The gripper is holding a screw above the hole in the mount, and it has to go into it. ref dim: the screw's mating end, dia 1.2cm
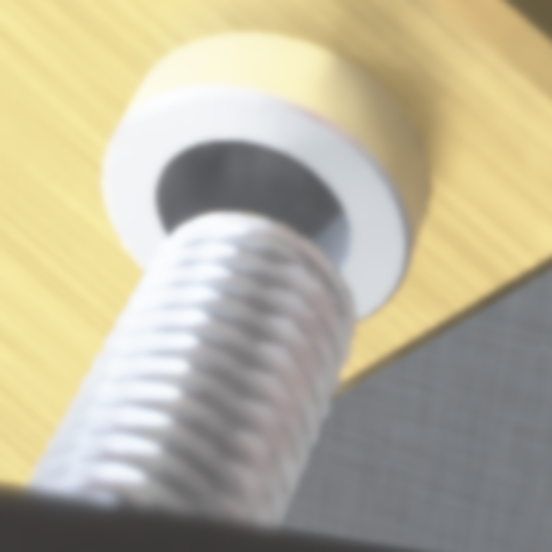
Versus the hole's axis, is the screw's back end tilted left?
Yes
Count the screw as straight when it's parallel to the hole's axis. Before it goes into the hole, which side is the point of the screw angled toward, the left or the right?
It's angled toward the right.
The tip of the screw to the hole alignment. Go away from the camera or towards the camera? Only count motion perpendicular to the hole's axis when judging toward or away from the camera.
Away
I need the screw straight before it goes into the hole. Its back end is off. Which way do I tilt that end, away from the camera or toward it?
Away from the camera.
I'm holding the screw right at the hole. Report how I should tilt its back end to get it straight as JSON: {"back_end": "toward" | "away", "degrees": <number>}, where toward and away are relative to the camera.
{"back_end": "away", "degrees": 2.0}
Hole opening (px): (250, 219)
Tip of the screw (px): (257, 294)
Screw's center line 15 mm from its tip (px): (166, 480)
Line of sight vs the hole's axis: 43.9°
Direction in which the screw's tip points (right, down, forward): [0.44, -0.48, 0.76]
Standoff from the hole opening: 10.0 mm
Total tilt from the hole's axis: 3.3°
